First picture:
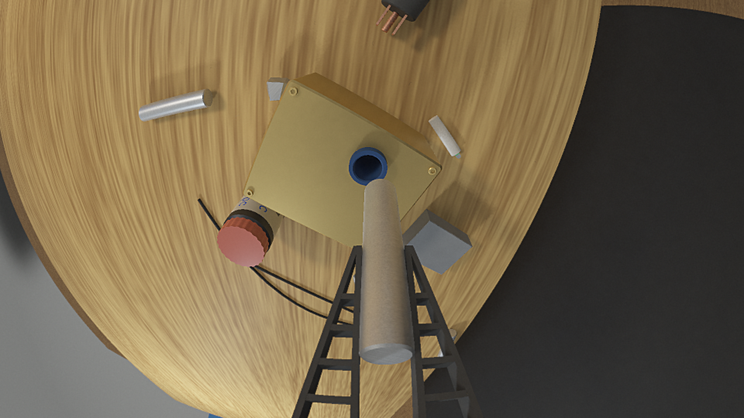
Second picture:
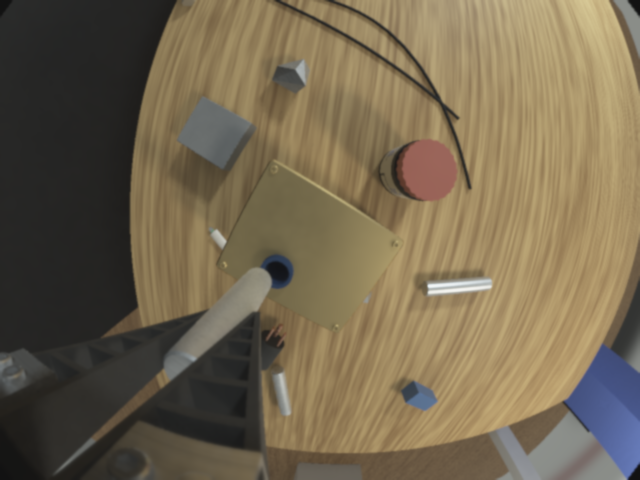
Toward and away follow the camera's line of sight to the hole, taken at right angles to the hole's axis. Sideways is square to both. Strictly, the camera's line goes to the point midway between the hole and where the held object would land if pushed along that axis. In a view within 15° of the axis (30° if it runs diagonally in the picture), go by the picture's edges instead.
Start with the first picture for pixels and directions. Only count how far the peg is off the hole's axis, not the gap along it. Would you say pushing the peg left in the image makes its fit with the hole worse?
No

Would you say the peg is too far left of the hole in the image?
No

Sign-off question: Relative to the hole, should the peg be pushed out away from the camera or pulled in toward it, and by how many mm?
In toward the camera, 3.6 mm

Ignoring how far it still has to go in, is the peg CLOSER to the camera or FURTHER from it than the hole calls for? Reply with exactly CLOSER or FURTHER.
FURTHER

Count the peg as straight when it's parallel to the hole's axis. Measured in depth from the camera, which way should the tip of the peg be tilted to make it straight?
Away from the camera

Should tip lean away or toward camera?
away
